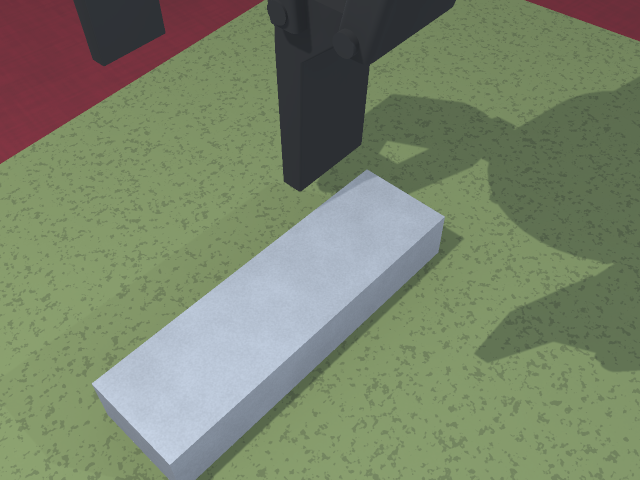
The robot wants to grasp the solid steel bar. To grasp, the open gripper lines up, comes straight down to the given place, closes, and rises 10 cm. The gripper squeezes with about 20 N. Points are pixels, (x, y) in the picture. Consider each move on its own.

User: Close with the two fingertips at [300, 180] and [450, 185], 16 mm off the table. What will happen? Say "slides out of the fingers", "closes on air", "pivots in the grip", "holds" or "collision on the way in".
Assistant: slides out of the fingers

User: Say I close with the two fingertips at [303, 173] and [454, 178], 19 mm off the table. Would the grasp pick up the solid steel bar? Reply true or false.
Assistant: false

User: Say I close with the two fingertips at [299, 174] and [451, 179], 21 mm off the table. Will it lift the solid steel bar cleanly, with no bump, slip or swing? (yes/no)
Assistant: no

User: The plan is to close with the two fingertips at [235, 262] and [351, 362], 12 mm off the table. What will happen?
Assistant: It's held firmly, and lifts cleanly.

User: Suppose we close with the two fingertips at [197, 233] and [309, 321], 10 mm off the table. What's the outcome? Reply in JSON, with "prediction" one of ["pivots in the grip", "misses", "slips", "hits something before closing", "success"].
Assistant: {"prediction": "hits something before closing"}

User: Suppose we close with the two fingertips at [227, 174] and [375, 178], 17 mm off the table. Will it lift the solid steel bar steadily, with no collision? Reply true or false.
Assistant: false

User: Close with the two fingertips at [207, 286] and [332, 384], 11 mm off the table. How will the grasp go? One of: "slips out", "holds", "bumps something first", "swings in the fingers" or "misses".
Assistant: holds

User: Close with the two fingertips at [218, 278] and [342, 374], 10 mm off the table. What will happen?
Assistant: It's held firmly, and lifts cleanly.

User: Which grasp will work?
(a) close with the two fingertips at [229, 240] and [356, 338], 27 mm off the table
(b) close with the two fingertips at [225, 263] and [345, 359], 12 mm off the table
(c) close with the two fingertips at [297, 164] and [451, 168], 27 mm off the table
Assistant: (b)

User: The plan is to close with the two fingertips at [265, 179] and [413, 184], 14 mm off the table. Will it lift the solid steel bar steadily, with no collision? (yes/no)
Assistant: no
